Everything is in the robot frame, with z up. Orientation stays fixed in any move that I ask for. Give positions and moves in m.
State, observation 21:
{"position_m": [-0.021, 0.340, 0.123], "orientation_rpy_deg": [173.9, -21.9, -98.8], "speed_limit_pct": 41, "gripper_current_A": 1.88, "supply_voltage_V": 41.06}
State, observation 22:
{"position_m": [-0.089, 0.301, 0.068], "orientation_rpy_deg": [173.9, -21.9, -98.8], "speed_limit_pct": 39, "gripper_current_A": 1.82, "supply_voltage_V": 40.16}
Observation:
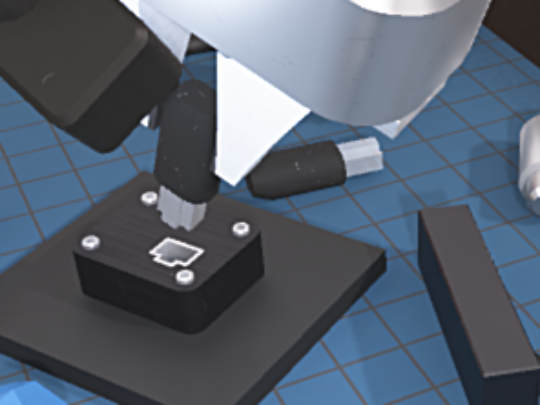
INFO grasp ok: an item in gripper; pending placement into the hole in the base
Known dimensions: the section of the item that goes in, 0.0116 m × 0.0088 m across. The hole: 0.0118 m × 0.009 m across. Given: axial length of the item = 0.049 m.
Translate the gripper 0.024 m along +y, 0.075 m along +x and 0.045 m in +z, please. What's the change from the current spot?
[0.075, 0.024, 0.045]
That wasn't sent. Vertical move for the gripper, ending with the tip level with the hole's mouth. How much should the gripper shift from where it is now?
[0.000, 0.000, -0.015]
